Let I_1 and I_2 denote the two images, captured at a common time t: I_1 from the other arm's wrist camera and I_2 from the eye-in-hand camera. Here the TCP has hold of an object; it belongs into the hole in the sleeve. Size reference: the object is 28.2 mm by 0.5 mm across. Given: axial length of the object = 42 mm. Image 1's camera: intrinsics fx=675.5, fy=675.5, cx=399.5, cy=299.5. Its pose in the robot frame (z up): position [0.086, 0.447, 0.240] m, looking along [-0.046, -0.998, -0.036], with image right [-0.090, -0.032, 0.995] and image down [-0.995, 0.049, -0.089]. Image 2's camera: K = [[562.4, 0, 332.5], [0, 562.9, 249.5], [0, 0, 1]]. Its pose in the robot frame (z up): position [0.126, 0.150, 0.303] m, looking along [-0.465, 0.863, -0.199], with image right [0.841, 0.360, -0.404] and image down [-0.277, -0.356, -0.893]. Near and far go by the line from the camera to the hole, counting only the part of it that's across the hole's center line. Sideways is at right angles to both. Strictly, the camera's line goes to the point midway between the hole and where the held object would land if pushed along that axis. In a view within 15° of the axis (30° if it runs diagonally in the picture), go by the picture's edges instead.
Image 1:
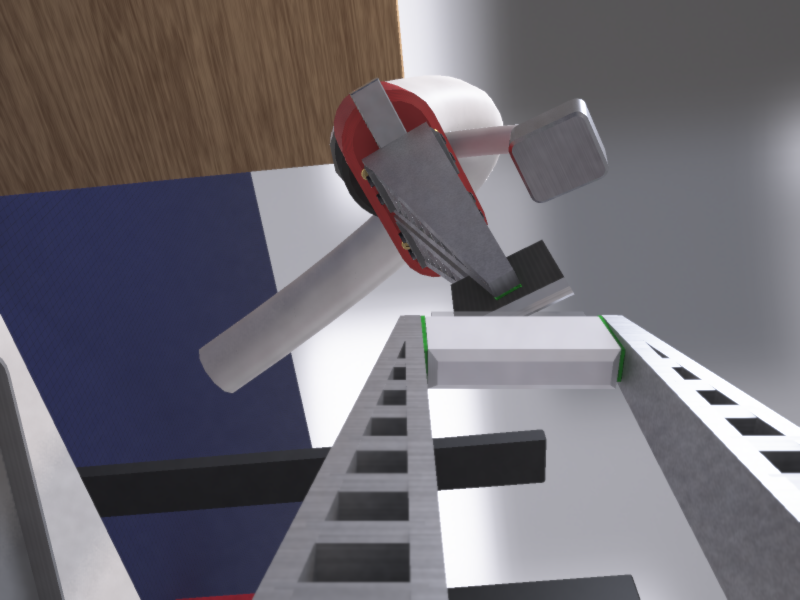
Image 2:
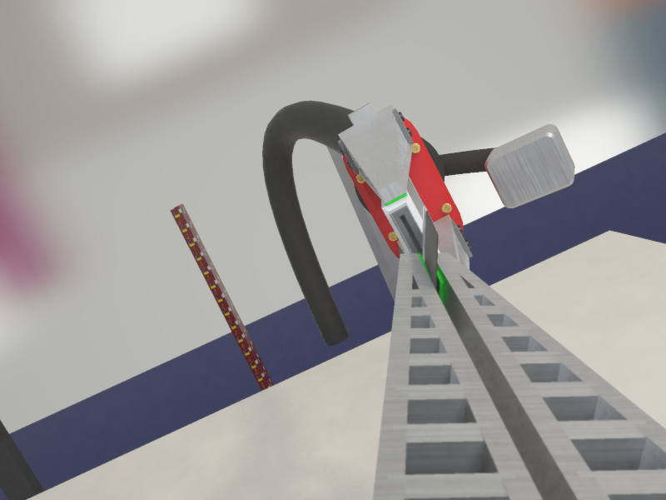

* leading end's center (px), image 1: (514, 321)
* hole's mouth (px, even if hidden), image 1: (506, 322)
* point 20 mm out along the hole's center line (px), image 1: (494, 290)
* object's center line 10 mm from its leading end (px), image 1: (509, 304)
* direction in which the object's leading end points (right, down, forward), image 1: [-0.03, 0.36, -0.93]
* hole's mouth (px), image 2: (425, 260)
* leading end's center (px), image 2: (422, 254)
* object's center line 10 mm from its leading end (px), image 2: (425, 263)
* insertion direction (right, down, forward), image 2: [0.07, -0.25, 0.97]
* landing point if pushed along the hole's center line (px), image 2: (422, 254)
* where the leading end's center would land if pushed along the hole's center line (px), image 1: (515, 322)
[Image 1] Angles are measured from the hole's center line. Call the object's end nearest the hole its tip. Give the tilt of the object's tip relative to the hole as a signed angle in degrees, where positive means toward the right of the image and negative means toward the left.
-2°
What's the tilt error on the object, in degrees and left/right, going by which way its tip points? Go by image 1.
2° left
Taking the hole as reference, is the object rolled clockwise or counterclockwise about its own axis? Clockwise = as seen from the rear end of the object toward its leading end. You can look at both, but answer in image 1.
clockwise
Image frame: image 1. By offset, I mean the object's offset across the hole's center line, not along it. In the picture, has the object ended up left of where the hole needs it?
No
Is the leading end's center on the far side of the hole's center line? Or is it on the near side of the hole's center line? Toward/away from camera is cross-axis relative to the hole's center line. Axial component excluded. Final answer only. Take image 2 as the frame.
near side
